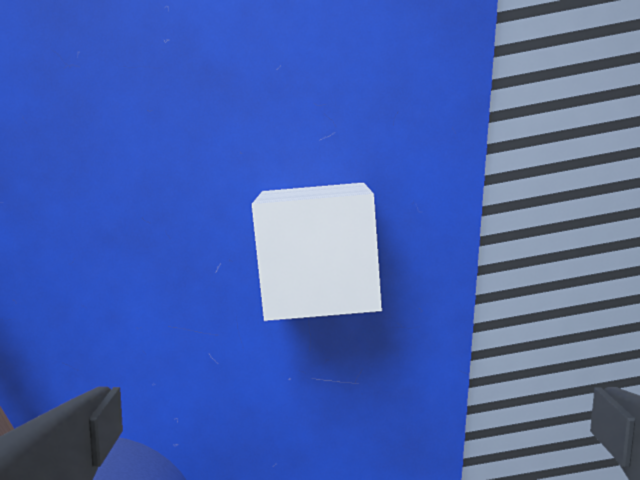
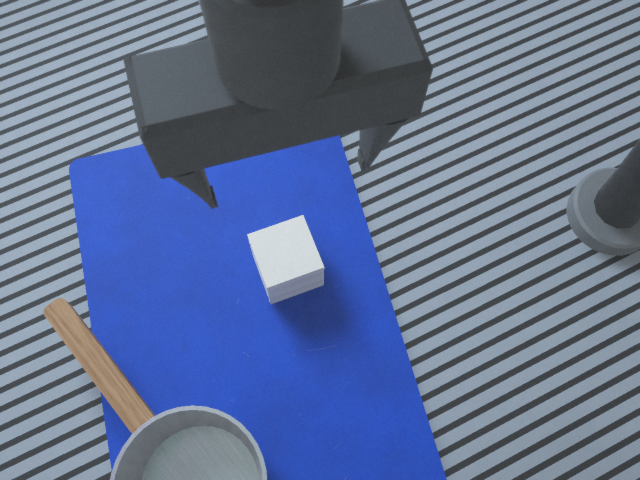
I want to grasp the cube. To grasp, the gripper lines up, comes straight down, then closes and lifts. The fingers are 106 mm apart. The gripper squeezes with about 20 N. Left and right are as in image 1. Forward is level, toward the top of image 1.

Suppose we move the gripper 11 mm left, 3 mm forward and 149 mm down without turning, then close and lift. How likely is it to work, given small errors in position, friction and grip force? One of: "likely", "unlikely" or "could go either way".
likely

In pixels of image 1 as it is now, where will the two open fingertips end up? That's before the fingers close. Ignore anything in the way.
(199, 255) and (423, 256)

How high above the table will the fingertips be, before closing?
51 mm

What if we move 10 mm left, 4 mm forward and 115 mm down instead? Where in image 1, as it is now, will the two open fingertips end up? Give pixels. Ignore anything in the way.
(187, 269) and (442, 270)
